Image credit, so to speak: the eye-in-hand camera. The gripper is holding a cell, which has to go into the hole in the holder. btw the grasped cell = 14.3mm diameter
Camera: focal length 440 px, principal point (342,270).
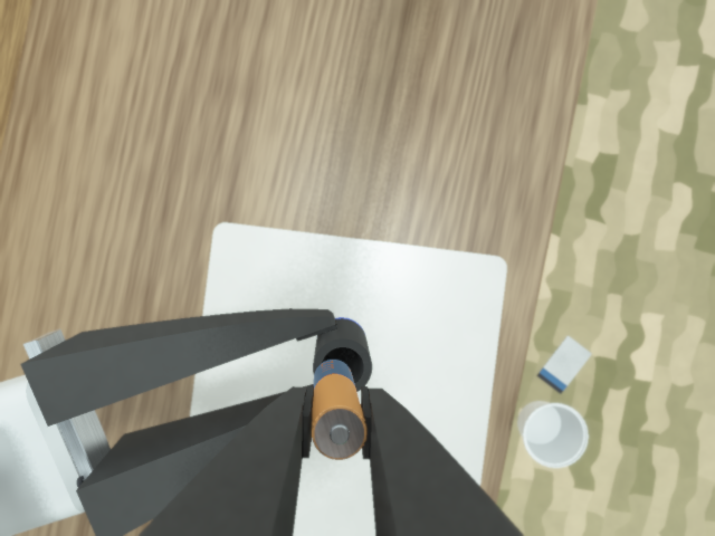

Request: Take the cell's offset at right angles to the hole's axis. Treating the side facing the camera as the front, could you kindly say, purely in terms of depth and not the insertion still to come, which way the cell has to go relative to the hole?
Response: Toward the back
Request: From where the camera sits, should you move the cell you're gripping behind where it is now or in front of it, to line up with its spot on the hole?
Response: Behind
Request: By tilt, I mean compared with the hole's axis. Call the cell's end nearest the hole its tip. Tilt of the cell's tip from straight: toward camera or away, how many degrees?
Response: Away, 6°
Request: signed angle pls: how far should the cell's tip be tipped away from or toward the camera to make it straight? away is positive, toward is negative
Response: -6°
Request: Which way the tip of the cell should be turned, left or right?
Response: It should be turned to the right.
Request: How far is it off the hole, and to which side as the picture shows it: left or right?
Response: 4 mm to the left
